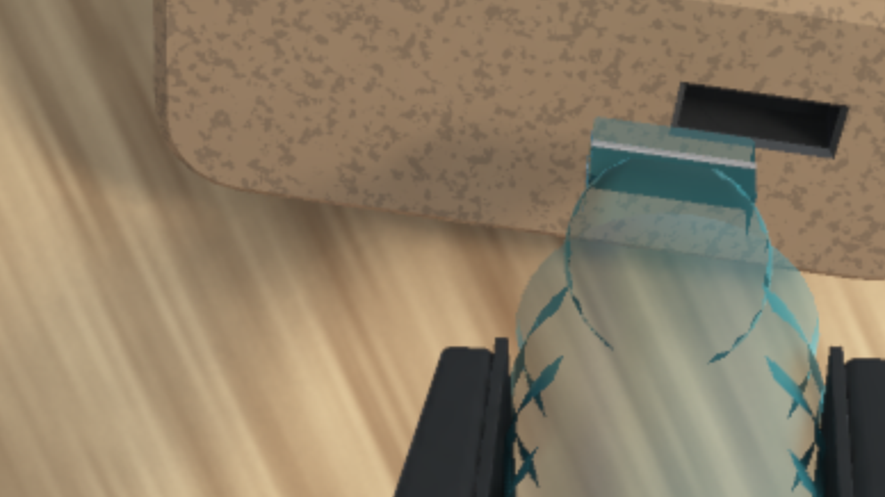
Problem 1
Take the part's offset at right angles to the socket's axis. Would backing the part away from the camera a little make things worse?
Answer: No
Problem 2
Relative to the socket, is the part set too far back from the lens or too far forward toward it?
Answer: Too far forward toward the lens, 3 mm.
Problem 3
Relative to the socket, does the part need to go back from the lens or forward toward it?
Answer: Back from the lens, 3 mm.
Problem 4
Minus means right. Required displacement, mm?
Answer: -8 mm
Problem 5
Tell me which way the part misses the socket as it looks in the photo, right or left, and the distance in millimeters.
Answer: Left, 8 millimeters
